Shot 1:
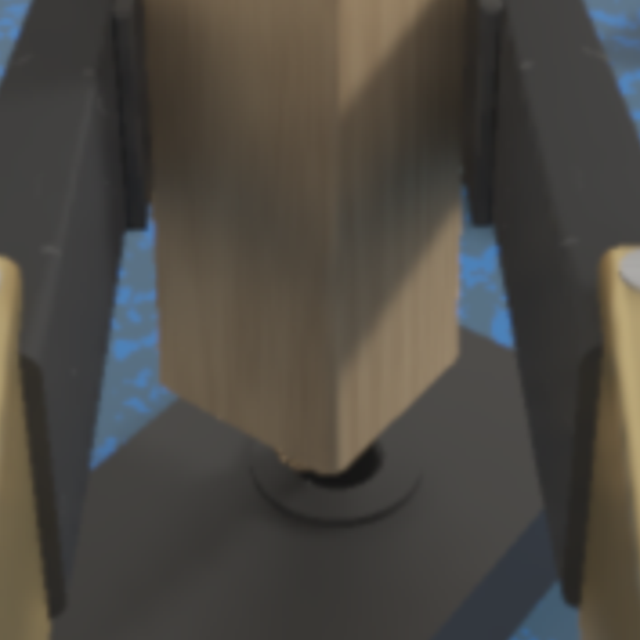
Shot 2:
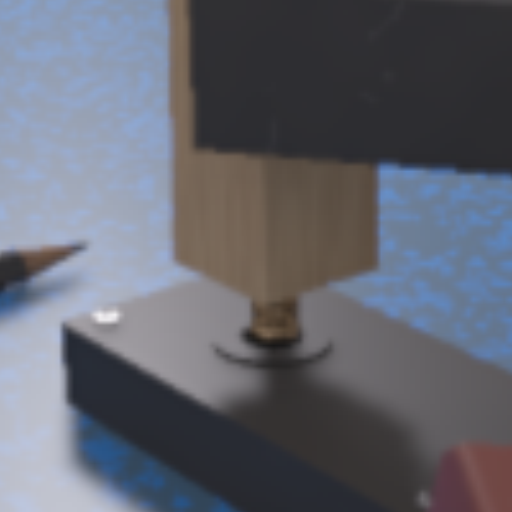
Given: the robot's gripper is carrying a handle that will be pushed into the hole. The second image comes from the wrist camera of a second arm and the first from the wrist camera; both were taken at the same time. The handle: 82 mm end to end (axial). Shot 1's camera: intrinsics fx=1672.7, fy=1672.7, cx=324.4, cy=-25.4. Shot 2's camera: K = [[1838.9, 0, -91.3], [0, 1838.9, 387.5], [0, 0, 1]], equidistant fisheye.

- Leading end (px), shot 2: (275, 329)
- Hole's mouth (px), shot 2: (272, 335)
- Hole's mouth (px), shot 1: (337, 455)
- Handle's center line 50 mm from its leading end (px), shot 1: (307, 52)

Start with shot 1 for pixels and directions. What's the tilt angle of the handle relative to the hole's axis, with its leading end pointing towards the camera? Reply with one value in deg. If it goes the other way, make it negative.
0
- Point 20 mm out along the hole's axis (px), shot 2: (271, 217)
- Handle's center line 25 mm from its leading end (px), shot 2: (275, 178)

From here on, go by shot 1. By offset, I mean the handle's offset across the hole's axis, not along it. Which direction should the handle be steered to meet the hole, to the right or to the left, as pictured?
It should be steered to the right.

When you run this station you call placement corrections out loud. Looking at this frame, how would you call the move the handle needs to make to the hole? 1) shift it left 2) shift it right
2
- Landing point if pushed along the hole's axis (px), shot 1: (310, 463)
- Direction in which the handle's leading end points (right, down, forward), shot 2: [0.08, 0.90, 0.43]
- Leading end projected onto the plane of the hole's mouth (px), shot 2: (275, 344)
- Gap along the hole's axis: 3 mm
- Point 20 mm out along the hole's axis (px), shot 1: (337, 312)
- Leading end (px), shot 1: (309, 446)

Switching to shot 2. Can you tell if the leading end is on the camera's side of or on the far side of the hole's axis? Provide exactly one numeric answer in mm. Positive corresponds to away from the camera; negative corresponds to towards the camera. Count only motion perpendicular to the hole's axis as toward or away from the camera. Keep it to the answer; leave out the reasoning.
-3

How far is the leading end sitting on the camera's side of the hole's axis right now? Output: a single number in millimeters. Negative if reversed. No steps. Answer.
3
